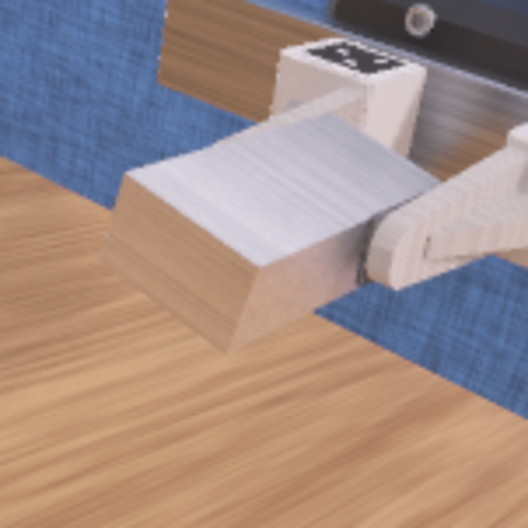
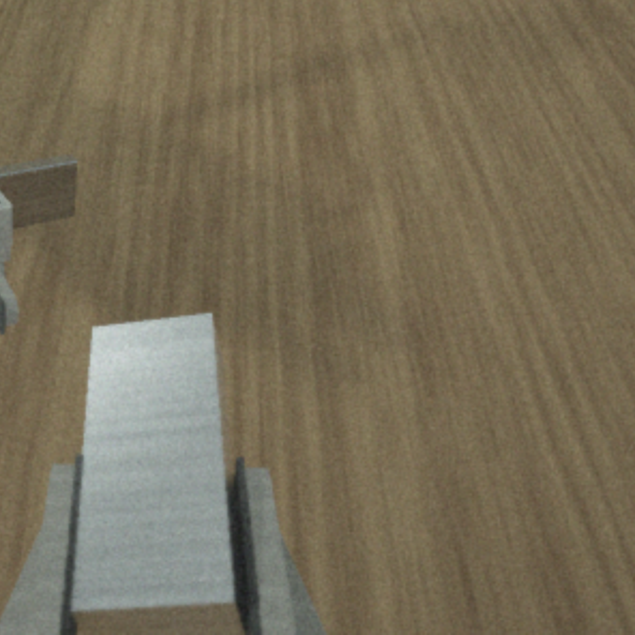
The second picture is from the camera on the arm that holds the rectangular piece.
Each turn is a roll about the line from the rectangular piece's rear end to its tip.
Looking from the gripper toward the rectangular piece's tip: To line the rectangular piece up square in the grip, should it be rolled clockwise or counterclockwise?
clockwise
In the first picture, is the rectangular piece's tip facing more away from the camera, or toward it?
toward
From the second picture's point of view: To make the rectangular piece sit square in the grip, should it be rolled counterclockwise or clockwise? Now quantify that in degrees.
11° clockwise
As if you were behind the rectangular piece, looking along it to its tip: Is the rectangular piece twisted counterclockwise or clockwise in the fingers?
counterclockwise
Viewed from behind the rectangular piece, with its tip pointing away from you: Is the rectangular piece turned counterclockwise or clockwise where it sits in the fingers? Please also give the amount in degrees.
11° counterclockwise
